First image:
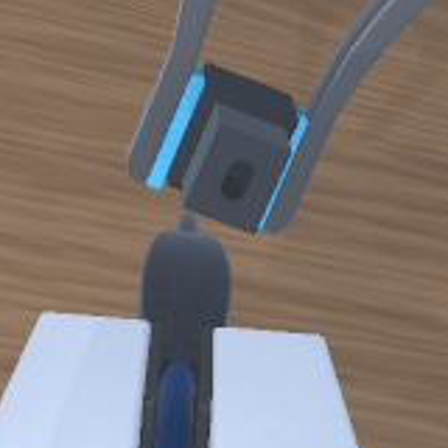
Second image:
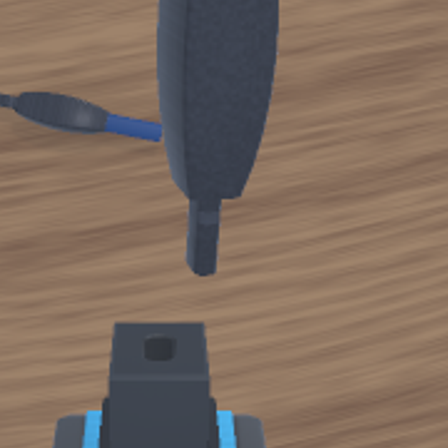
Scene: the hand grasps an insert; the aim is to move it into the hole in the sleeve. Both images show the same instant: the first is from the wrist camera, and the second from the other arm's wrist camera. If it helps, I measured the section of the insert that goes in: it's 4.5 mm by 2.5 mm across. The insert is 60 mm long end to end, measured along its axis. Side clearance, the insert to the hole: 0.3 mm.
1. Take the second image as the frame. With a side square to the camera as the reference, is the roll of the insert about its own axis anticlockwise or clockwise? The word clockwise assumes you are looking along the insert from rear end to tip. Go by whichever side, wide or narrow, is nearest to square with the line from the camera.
Anticlockwise

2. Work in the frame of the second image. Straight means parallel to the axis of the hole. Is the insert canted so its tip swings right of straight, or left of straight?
Left

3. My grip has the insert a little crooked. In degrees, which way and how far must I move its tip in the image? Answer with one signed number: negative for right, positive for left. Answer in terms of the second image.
-2.7°

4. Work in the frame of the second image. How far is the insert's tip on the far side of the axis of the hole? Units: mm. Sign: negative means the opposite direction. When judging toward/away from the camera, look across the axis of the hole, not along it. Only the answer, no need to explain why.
6

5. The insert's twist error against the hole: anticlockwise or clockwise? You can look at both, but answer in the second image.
The twist error is anticlockwise.
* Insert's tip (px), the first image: [186, 231]
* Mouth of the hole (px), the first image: [237, 181]
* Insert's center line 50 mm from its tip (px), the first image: [172, 445]
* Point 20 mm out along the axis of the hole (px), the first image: [247, 243]
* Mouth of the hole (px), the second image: [159, 347]
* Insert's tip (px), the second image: [200, 267]
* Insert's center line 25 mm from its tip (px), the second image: [215, 30]
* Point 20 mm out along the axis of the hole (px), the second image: [159, 159]
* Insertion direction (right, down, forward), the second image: [0.00, 0.99, 0.17]
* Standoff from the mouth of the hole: 6 mm
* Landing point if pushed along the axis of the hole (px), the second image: [199, 318]
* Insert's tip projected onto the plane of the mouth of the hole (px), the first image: [185, 212]
